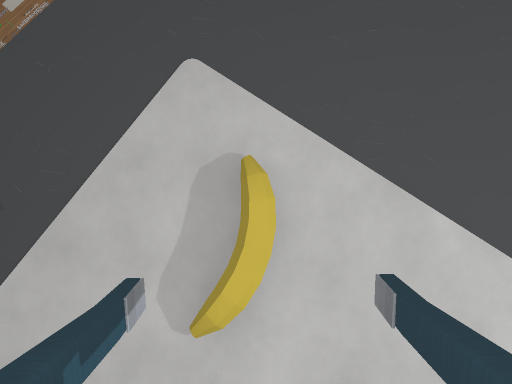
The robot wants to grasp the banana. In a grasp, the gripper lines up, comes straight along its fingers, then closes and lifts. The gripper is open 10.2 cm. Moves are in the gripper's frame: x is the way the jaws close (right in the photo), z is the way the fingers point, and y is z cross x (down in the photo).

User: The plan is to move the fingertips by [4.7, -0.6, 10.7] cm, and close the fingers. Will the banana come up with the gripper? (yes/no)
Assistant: no

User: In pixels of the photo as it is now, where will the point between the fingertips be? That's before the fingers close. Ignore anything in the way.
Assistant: [319, 221]

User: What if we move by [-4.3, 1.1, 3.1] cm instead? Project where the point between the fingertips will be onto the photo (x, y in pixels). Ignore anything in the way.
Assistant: [180, 286]

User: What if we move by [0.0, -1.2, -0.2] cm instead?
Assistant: [259, 266]

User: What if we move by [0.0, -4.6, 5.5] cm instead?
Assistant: [257, 175]

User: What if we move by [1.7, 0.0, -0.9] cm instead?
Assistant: [301, 299]

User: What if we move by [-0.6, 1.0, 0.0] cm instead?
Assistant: [246, 313]

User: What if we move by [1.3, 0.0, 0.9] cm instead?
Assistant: [287, 282]

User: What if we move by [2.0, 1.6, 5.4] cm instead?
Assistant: [291, 275]
